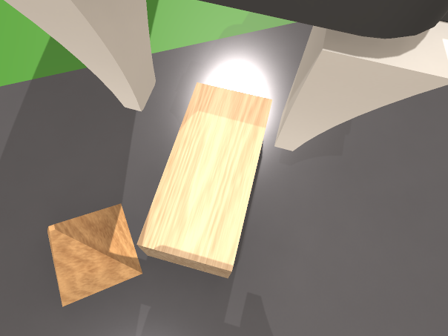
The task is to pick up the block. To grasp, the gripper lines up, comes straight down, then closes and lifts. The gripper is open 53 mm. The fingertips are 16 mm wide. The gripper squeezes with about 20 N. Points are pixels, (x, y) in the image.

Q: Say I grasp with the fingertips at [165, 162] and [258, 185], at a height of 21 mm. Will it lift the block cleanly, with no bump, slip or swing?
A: Yes.
